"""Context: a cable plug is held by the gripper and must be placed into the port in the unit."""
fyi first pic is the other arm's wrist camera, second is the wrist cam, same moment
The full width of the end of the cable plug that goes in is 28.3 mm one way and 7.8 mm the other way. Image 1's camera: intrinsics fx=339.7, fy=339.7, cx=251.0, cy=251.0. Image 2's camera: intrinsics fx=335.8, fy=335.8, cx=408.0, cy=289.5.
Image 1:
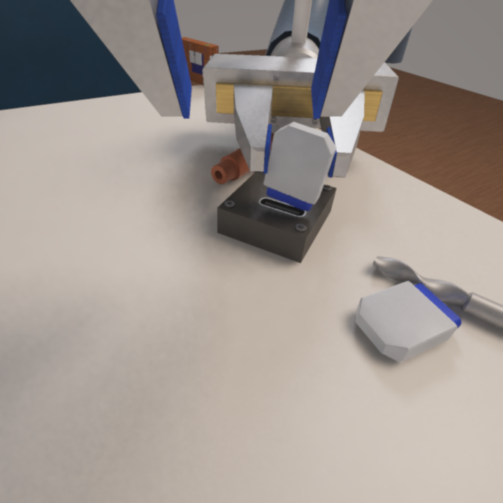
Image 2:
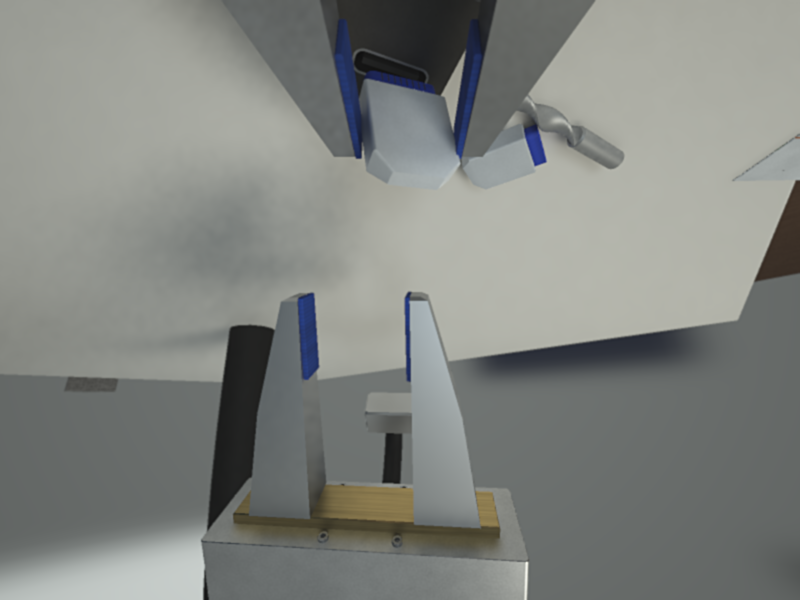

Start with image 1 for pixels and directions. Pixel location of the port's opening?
(282, 206)
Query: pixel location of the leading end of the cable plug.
(288, 200)
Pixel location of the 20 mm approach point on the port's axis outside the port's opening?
(286, 177)
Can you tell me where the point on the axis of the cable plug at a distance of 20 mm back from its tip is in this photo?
(296, 171)
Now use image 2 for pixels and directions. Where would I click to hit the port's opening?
(391, 71)
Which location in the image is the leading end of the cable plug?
(399, 86)
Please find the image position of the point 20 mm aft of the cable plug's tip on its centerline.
(406, 126)
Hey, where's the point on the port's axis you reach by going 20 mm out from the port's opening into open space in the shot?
(392, 110)
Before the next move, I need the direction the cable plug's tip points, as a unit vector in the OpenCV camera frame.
[-0.14, -0.94, 0.32]
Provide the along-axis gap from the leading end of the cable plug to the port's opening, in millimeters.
6.0 mm
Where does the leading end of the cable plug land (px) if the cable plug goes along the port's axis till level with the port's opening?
(399, 75)
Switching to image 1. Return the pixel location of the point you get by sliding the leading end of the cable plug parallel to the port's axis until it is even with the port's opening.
(287, 209)
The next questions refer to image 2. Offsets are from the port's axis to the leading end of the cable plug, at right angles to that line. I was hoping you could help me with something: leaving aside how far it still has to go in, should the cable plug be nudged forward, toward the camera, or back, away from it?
forward
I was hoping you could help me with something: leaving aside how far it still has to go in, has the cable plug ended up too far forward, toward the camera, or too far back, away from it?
back
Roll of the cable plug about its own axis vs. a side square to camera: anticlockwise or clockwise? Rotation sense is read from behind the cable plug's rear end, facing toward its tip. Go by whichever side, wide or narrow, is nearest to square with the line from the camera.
Clockwise
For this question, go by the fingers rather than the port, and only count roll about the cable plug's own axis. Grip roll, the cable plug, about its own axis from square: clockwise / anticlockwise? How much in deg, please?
Clockwise, 21°
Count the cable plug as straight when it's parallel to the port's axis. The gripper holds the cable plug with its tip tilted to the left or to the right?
The tip is tilted to the left.
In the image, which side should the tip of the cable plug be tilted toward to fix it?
Right
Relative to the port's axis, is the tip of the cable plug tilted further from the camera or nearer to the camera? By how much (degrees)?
Nearer, 1°
